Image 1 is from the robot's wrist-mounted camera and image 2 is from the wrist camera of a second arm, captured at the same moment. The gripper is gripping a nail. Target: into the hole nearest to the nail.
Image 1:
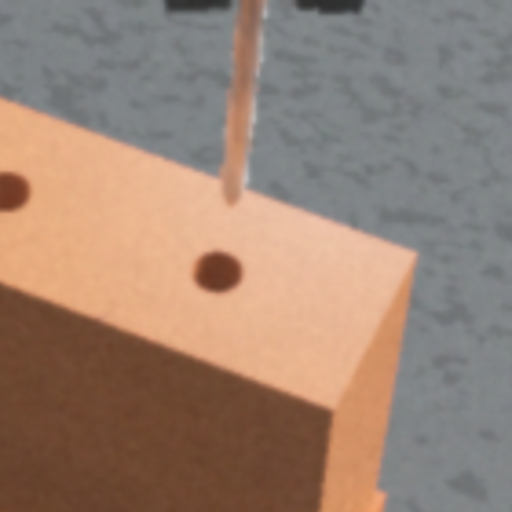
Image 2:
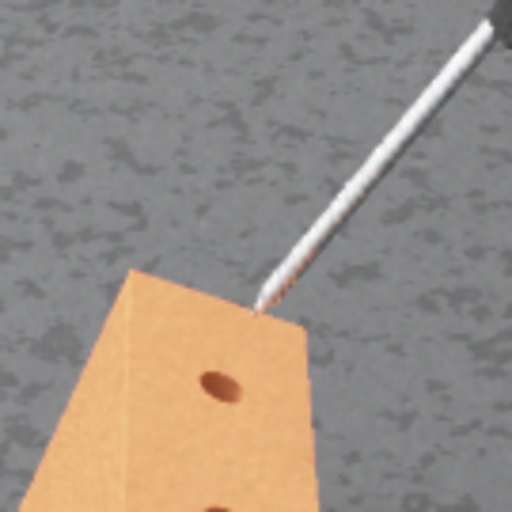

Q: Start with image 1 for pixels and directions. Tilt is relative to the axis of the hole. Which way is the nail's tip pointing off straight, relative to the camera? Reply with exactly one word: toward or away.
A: away
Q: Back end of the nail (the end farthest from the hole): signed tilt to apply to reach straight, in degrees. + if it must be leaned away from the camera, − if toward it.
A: 17°
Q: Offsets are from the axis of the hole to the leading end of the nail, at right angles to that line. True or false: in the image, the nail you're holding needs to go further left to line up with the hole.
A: True
